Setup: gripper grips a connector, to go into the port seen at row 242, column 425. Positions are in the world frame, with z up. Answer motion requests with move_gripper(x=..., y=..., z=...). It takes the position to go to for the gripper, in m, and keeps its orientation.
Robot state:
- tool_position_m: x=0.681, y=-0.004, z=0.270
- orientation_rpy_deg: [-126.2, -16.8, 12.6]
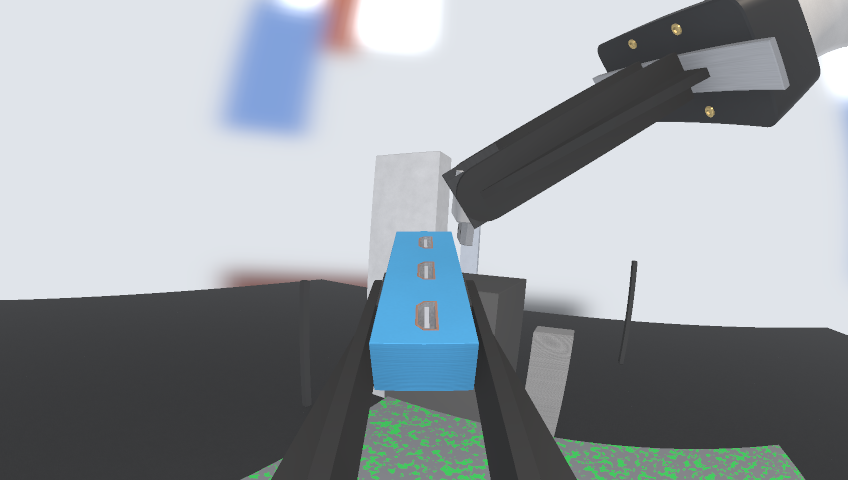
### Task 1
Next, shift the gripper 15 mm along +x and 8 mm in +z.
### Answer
move_gripper(x=0.696, y=-0.004, z=0.278)
